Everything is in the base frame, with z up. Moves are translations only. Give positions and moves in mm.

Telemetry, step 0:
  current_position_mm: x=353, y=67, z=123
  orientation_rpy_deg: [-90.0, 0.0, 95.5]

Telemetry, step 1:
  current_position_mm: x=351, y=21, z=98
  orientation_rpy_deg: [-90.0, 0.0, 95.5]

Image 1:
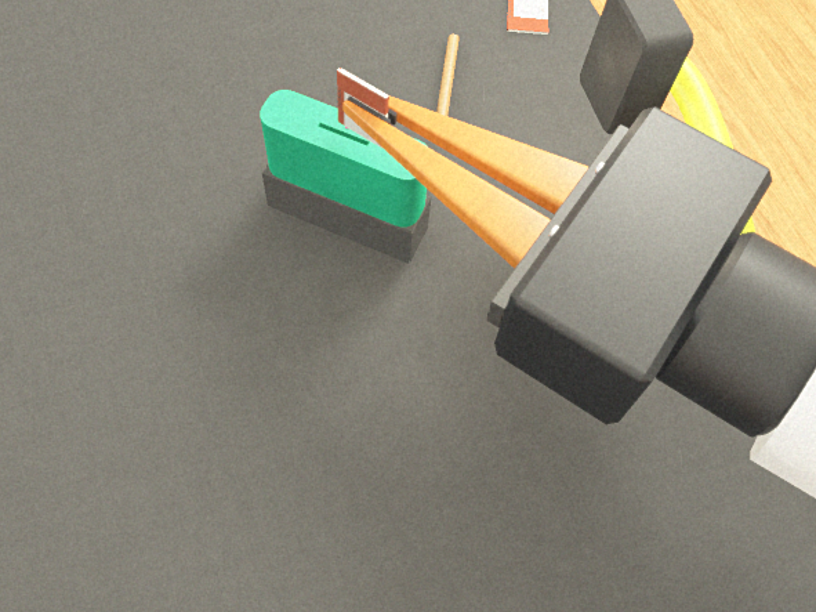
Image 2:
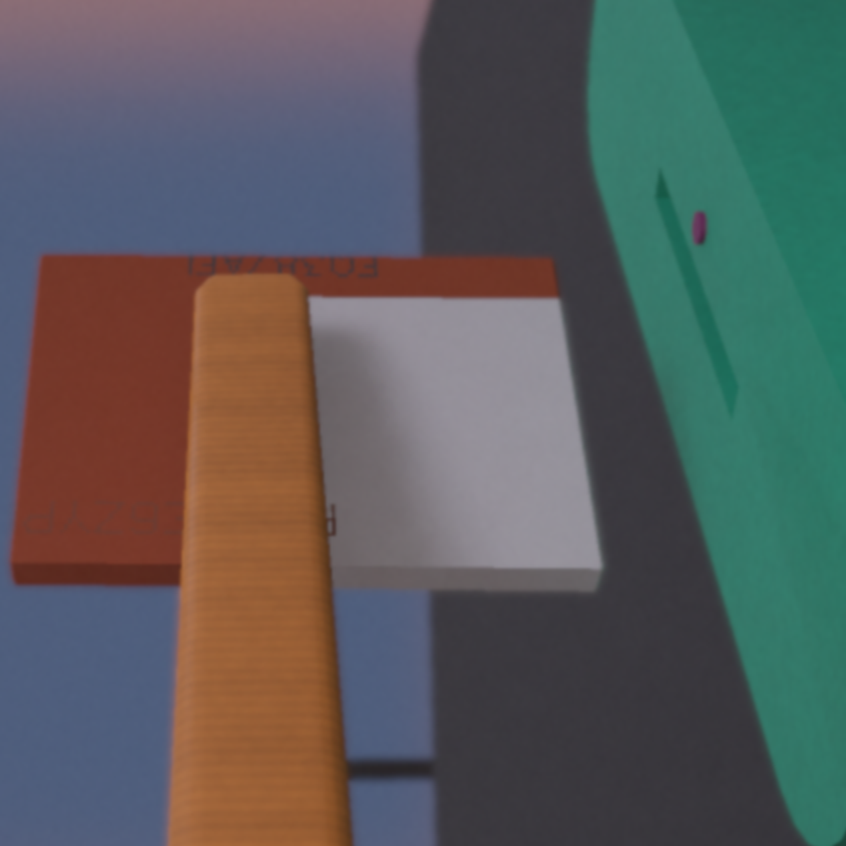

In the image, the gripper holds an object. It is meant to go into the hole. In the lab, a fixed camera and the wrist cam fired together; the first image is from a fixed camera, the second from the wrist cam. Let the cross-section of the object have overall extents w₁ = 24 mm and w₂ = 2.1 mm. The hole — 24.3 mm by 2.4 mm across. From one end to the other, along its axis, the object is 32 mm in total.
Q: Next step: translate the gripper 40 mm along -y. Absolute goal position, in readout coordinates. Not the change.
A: x=351, y=-19, z=98
